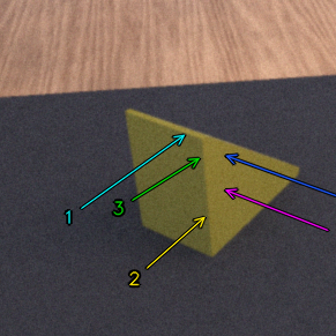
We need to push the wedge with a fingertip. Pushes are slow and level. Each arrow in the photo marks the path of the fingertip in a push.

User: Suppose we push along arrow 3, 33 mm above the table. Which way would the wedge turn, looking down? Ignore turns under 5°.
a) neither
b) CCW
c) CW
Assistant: b
